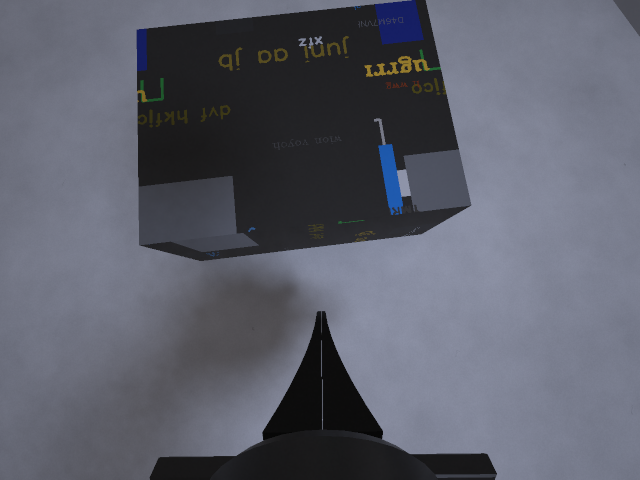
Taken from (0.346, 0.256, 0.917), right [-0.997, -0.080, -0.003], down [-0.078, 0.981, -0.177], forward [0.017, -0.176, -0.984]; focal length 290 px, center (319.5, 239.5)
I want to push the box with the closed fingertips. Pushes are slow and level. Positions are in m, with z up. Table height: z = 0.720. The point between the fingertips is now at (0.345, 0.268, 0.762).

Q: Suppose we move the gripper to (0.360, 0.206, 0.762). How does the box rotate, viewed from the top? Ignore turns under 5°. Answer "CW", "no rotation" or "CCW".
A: no rotation

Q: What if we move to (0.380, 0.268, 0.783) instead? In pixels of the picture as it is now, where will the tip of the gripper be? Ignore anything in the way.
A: (243, 313)

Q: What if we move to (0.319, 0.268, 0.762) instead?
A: (372, 319)
